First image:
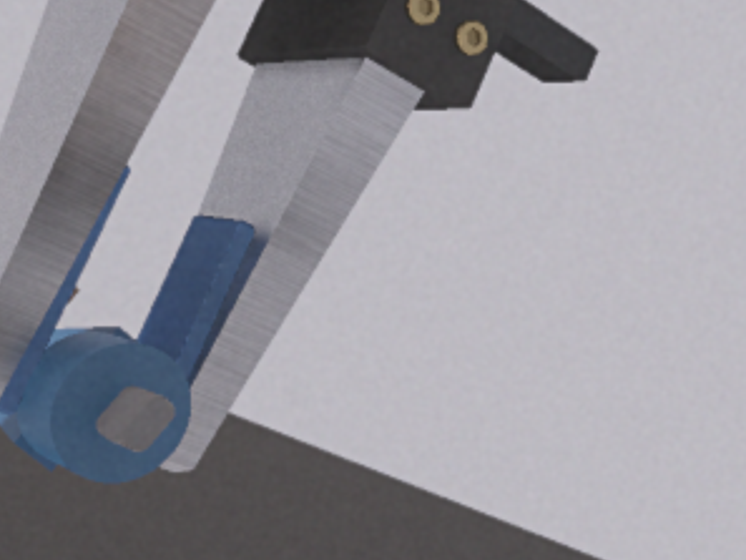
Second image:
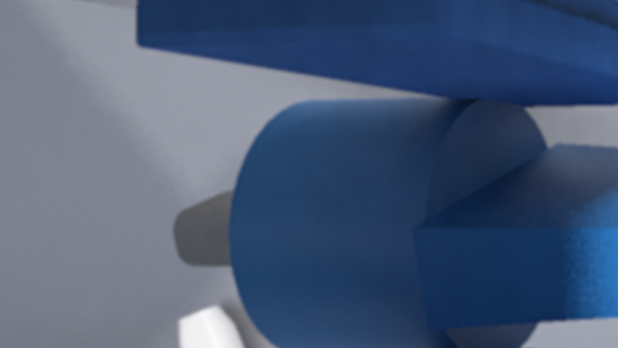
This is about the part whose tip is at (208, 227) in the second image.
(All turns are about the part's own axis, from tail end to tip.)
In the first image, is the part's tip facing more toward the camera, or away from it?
toward

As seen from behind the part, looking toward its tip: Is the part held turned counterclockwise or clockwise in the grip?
counterclockwise

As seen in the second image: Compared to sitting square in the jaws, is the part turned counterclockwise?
yes

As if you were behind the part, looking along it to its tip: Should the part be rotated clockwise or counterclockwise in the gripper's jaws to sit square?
clockwise

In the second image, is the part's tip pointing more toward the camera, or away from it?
away
